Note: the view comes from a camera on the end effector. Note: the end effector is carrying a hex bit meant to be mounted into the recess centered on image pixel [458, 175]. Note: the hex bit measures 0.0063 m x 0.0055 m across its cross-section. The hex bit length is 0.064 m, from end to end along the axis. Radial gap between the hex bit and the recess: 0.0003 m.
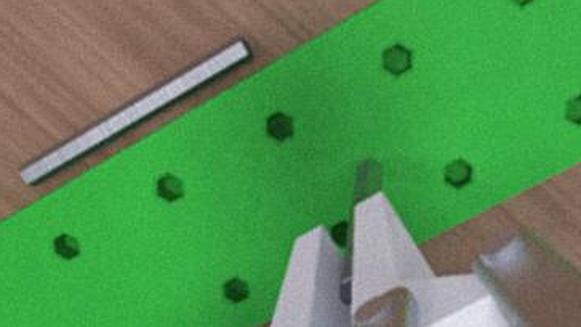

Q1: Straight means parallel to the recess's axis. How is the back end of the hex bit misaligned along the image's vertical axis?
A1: Tilted down

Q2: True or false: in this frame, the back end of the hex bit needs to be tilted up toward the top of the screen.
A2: True

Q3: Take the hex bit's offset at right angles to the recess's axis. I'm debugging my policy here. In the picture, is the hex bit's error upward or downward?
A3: Upward

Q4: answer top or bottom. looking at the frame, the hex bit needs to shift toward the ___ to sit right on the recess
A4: bottom

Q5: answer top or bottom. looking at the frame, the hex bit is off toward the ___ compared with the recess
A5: top

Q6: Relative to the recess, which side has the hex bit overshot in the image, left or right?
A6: Left

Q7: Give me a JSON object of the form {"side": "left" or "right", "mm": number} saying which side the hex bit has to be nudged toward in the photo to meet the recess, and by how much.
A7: {"side": "right", "mm": 19.2}

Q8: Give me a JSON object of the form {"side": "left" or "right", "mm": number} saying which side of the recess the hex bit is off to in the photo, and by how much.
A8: {"side": "left", "mm": 19.2}
